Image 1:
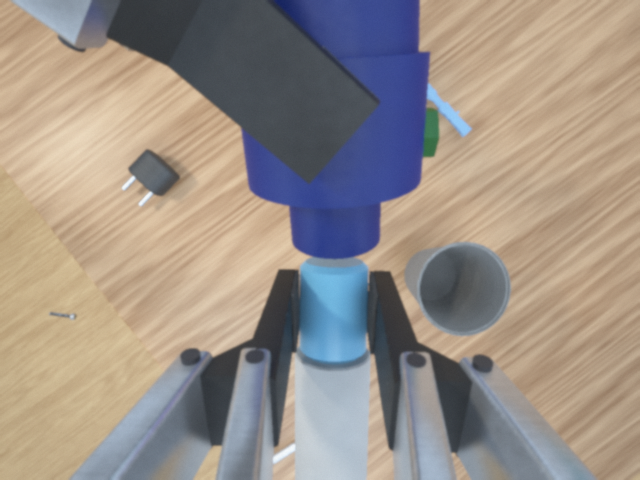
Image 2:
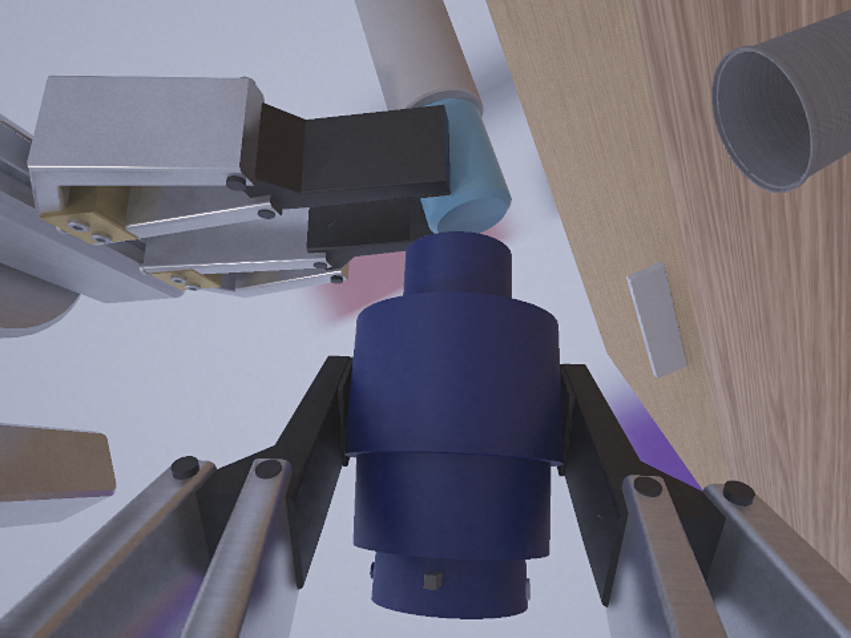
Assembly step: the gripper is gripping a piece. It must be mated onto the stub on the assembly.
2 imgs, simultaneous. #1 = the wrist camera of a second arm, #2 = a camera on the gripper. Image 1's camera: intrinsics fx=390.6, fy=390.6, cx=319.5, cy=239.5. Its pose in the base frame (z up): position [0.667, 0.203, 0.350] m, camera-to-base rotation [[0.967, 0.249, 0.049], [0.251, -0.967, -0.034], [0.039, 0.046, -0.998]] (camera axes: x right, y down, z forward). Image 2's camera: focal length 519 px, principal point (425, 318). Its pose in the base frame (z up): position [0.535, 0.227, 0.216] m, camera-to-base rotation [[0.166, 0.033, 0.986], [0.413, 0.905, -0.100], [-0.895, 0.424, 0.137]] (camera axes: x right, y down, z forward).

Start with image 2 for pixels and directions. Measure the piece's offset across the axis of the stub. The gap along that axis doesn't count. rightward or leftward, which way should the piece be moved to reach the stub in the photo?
rightward

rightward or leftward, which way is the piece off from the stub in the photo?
leftward
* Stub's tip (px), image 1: (334, 261)
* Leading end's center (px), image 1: (335, 238)
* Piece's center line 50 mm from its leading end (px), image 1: (330, 76)
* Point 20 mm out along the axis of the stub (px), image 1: (335, 204)
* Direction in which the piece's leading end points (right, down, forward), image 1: [0.04, 0.90, 0.44]
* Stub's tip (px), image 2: (472, 219)
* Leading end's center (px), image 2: (458, 256)
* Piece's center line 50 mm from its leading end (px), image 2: (453, 439)
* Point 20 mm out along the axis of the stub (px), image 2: (493, 282)
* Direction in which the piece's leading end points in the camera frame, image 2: [0.04, -0.95, 0.32]
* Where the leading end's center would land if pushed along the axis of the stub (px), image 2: (449, 227)
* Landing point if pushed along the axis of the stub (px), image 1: (335, 265)

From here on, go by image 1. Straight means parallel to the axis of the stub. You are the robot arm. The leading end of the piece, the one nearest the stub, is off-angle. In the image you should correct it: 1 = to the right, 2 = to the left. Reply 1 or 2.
2

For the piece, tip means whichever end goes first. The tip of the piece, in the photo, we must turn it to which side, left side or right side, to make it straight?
left

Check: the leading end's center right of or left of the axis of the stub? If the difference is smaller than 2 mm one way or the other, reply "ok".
ok

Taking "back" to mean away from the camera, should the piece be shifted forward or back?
back

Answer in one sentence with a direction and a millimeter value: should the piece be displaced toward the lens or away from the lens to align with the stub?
It should be displaced 6.9 mm away from the lens.
